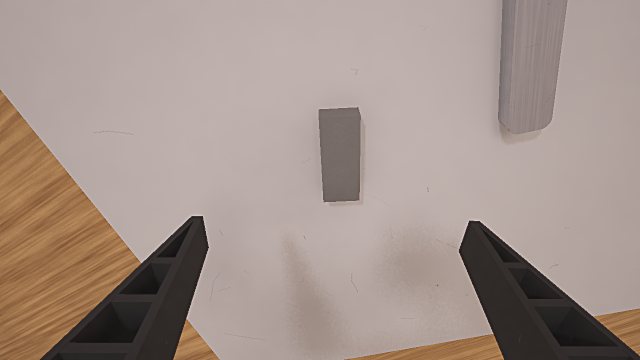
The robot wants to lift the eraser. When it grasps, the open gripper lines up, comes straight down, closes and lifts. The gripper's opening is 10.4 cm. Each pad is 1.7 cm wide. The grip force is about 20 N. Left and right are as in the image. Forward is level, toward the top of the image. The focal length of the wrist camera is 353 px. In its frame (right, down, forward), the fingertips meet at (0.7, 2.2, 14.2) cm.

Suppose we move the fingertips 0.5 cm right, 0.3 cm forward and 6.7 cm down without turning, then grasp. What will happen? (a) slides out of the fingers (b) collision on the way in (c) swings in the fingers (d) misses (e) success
e

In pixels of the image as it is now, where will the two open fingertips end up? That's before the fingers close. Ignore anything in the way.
(244, 146) and (431, 150)
